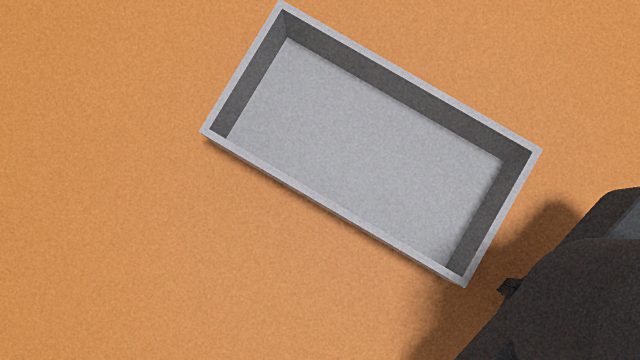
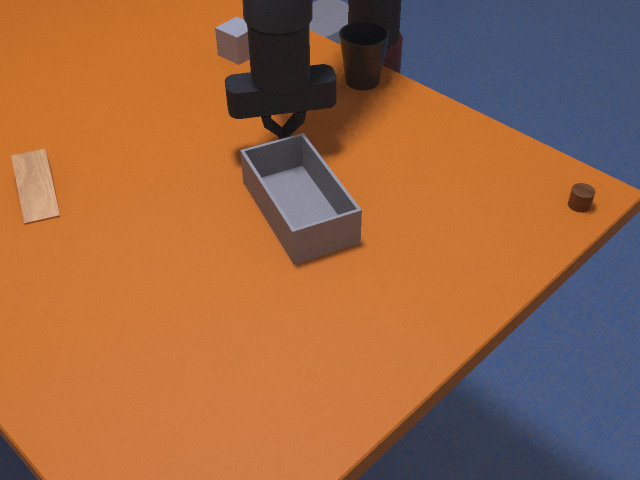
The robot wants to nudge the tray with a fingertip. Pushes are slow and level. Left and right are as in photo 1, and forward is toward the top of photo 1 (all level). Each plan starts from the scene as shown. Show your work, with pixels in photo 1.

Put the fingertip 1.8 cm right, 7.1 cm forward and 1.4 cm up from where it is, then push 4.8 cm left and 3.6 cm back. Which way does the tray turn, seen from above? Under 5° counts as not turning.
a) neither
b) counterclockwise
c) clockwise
Center of mass: (365, 148)
Path: (551, 172) to (467, 237)
Looking along the push, its line passes 7.4 cm left of the center of mass.
Pushing on the left turns it clockwise.
Answer: c

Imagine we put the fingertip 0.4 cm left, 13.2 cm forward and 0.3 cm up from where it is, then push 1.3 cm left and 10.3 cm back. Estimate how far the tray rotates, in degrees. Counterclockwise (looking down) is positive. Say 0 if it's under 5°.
Center of mass: (365, 148)
Path: (504, 71) to (486, 246)
Looking along the push, its line passes 7.6 cm left of the center of mass.
Pushing on the left turns it clockwise.
Answer: -40

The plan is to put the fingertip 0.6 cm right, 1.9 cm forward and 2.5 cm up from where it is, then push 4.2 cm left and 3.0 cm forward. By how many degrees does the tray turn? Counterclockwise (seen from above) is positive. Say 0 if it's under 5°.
Center of mass: (365, 148)
Path: (541, 265) to (462, 209)
The line of the push goes through the center of mass.
That leaves almost no lever to turn it.
Answer: 0
